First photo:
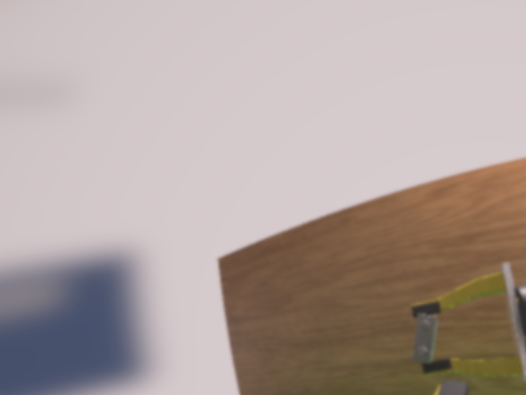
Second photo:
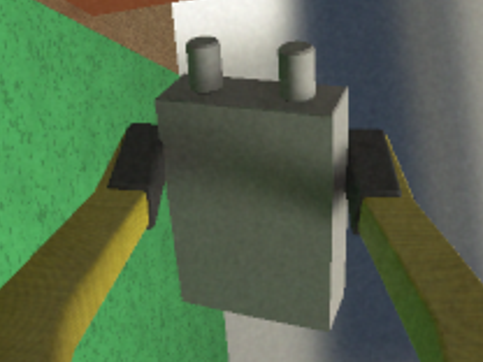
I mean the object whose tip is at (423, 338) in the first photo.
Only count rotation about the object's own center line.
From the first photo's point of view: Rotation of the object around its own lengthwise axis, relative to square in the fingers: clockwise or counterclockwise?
clockwise
